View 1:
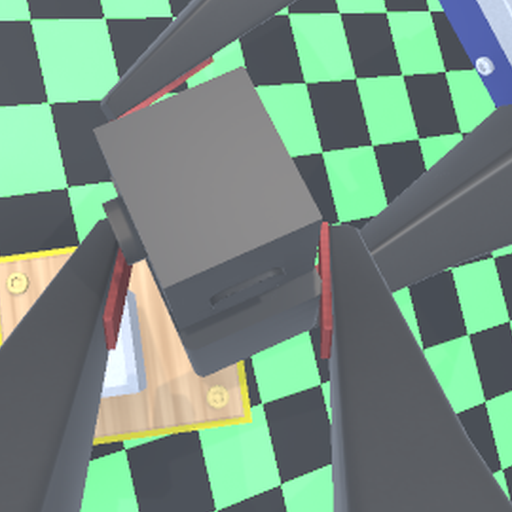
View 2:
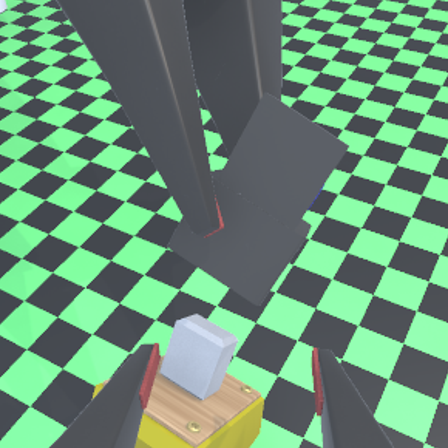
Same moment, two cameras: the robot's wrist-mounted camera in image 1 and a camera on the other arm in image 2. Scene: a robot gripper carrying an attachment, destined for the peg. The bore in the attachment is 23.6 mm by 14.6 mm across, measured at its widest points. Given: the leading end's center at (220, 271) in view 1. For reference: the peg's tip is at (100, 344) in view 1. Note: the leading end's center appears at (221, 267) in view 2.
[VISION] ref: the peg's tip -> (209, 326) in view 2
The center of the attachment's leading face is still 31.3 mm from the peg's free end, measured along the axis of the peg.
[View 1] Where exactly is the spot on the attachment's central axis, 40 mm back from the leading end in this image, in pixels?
(207, 191)

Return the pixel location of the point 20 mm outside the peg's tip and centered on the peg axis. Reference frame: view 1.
(87, 344)

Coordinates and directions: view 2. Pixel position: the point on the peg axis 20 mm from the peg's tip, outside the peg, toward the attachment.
(226, 279)

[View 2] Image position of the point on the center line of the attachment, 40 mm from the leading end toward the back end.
(295, 145)

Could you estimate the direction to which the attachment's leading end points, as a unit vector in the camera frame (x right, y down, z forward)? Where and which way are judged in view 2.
[-0.49, 0.75, 0.45]

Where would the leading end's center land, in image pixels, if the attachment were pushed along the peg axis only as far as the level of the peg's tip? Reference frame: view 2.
(191, 354)

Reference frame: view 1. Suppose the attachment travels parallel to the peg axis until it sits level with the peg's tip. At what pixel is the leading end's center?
(220, 283)

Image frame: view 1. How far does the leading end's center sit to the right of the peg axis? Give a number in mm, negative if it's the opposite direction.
25

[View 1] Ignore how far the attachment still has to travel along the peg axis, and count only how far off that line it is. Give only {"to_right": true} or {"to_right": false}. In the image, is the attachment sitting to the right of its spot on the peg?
{"to_right": true}

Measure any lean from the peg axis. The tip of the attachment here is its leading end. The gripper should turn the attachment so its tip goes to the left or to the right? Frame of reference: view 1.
So the tip goes to the left.

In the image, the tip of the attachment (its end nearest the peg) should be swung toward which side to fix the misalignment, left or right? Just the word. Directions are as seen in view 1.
left

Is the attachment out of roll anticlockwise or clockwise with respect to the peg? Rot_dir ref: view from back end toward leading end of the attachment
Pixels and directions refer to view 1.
anticlockwise

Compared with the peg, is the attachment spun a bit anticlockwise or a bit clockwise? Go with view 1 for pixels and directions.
anticlockwise

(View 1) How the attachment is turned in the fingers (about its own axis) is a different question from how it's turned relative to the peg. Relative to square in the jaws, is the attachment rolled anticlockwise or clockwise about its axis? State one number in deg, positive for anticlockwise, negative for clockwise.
27

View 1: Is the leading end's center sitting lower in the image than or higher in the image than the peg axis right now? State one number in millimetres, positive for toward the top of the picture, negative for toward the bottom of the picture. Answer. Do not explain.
13

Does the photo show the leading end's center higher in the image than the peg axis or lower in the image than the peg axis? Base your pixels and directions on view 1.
higher

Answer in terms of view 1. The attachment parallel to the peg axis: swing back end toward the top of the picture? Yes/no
no

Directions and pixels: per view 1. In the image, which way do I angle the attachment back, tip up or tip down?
Tip up
